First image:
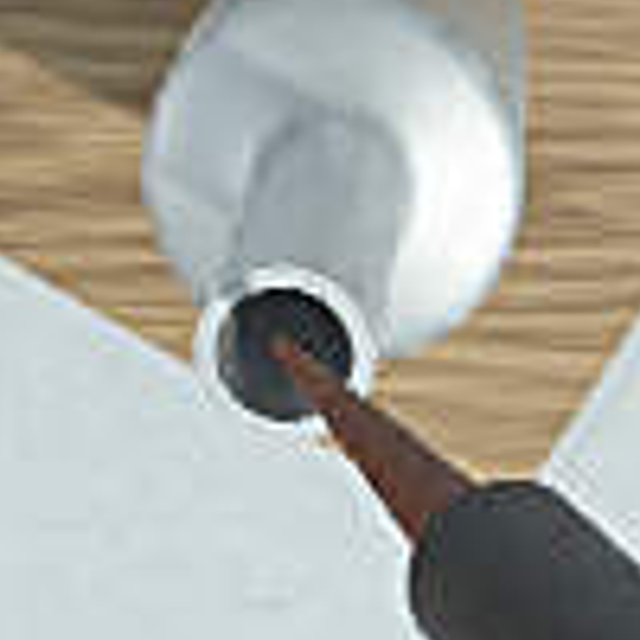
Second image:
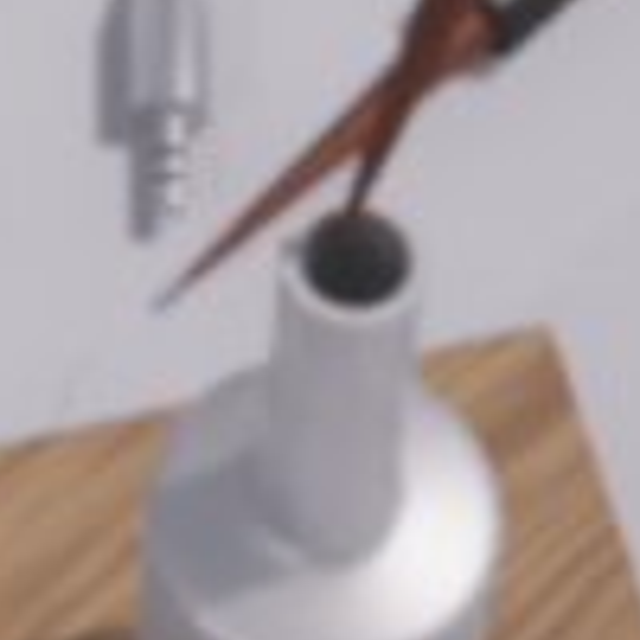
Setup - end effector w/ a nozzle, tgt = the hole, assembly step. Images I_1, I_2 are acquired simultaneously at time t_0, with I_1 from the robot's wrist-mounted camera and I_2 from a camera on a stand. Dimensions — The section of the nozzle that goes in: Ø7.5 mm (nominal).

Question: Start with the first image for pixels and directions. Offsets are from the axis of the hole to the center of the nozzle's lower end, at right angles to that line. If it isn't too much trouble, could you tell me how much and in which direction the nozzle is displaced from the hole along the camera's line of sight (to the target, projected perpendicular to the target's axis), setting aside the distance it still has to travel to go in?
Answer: 1.9 mm toward the camera
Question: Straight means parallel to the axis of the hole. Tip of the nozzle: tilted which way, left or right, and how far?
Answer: 19.8° to the left
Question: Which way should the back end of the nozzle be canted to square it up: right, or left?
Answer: It should be canted left.
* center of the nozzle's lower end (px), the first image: x=280, y=344
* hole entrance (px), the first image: x=284, y=355
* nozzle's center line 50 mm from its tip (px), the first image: x=484, y=557
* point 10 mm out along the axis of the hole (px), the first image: x=273, y=393
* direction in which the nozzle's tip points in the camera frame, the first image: [-0.35, -0.44, 0.83]
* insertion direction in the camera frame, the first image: [0.00, -0.46, 0.89]
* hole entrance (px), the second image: x=354, y=258
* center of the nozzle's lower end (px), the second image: x=342, y=229
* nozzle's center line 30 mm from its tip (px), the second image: x=434, y=22
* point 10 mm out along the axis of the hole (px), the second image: x=361, y=210
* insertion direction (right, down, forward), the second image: [0.02, 0.54, 0.84]
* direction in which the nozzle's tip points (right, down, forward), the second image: [-0.23, 0.72, 0.65]
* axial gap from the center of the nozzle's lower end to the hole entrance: 3.4 mm
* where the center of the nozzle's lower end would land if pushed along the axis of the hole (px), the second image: x=340, y=246
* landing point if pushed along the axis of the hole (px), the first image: x=284, y=332
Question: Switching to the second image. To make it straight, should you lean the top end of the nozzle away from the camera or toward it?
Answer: toward
